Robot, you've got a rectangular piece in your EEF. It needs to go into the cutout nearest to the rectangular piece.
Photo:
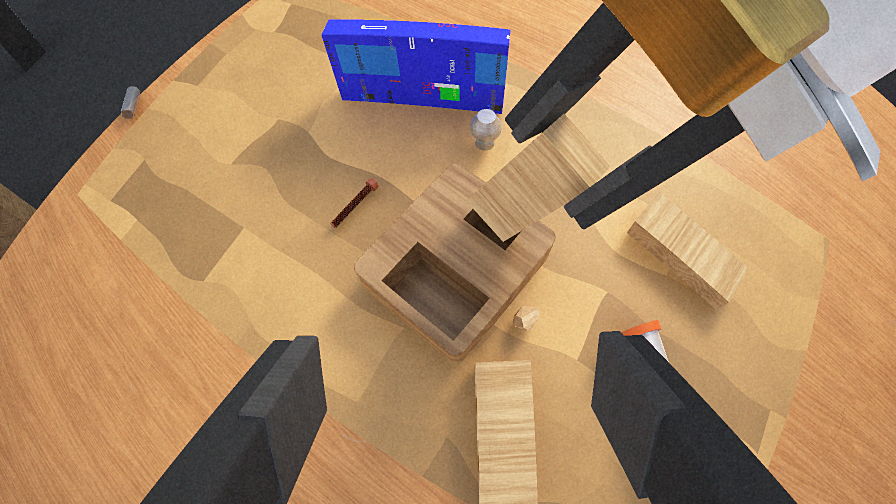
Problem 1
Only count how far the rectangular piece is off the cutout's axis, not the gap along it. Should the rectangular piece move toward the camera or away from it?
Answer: toward

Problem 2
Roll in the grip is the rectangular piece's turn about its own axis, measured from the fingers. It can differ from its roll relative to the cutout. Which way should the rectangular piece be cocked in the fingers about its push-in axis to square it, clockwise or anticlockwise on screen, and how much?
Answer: clockwise, 10°

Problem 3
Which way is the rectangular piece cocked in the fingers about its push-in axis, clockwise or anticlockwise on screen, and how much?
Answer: anticlockwise, 10°

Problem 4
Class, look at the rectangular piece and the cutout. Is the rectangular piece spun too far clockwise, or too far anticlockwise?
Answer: clockwise

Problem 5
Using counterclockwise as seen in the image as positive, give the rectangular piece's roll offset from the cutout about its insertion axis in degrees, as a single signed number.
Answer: -3

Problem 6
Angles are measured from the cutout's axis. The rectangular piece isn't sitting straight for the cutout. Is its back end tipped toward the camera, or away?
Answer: Toward

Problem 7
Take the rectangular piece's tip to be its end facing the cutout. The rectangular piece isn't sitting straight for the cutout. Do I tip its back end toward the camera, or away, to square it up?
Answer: Away

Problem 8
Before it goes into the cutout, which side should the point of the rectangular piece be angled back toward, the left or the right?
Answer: It should be angled back toward the right.

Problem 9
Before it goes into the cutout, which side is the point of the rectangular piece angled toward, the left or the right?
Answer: It's angled toward the left.
